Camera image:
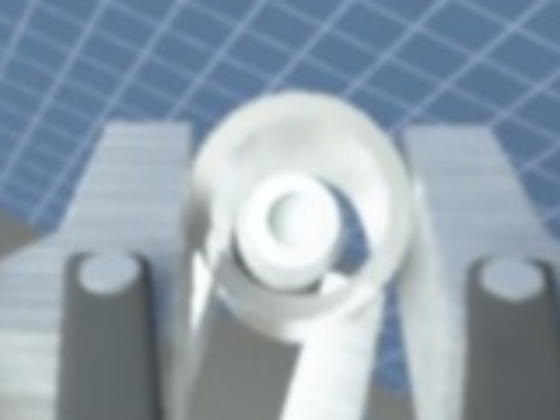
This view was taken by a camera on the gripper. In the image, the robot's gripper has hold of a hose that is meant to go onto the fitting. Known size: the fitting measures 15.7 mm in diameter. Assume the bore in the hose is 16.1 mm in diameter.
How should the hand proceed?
Shift the hose 6 mm up in the image. Then slide it straight on.
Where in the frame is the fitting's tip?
(293, 220)
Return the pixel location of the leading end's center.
(298, 246)
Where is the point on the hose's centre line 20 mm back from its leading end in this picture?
(298, 222)
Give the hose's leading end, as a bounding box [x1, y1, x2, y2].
[208, 155, 388, 341]
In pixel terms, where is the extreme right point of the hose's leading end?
(389, 245)
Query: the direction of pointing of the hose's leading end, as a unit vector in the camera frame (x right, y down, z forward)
[0.04, 0.39, 0.92]
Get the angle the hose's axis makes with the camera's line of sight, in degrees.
7
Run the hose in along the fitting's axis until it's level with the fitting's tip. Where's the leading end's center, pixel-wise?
(291, 265)
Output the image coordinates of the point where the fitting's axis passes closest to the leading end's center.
(299, 193)
